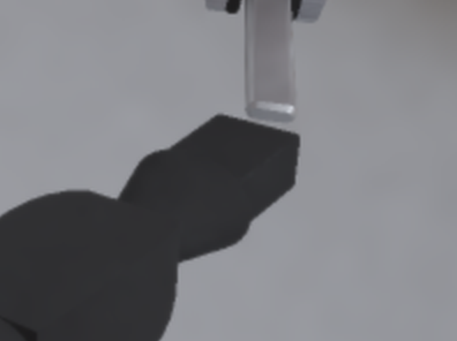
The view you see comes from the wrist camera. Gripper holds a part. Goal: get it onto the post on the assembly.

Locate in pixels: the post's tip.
x=271, y=114

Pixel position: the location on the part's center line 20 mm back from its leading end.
x=155, y=225

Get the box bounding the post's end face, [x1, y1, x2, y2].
[250, 108, 291, 121]

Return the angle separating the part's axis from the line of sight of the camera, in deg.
37°

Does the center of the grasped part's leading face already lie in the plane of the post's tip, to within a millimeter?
No

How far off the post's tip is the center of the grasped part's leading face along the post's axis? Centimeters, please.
0.9 cm

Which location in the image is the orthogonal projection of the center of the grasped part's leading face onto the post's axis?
x=272, y=157

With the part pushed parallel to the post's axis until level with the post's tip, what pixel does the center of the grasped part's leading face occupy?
x=255, y=107

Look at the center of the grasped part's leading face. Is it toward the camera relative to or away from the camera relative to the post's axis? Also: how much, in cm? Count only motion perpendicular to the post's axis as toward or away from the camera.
Toward, 0.1 cm

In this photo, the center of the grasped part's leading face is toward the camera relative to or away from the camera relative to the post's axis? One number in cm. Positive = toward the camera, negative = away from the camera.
0.1

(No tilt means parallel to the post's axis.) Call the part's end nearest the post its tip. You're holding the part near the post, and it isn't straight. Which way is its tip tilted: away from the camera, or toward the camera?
away

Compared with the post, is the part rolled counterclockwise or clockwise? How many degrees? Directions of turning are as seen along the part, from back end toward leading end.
Counterclockwise, 10°

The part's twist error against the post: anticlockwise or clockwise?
The twist error is anticlockwise.

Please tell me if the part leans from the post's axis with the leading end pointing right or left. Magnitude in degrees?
Right, 29°

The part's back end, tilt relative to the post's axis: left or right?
Left
